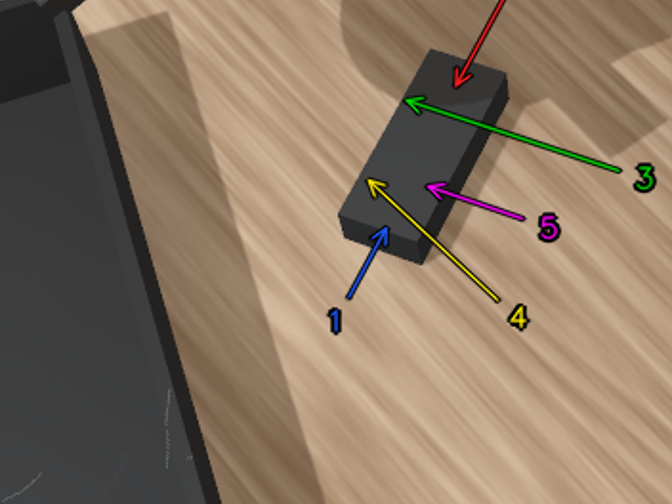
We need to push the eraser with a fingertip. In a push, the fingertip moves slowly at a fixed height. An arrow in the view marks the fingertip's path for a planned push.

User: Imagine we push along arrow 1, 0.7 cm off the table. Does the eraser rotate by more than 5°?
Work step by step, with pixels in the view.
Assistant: The push goes from [348, 297] to [386, 228].
In the view, it goes mostly up.
The center of mass is at [426, 154].
The push's line passes through the center of mass.
Pushing up, through the center of mass, slides it with almost no turn.
Answer: No
